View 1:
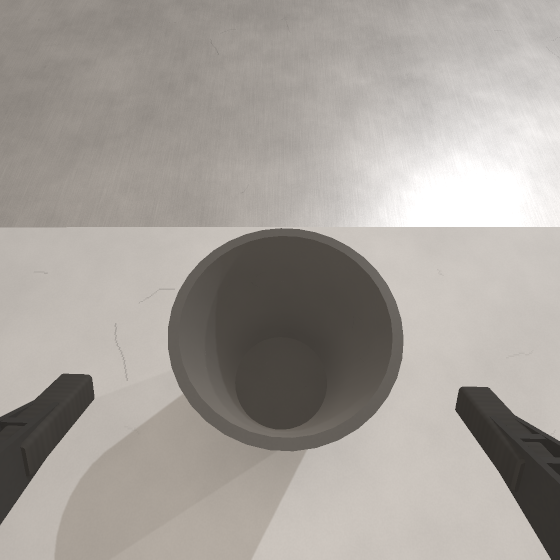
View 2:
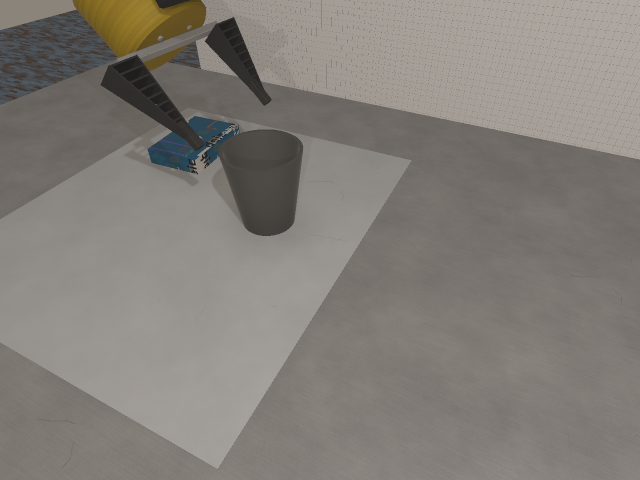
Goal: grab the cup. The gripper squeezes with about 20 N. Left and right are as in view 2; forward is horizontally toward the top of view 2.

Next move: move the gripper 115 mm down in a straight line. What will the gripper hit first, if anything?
The table
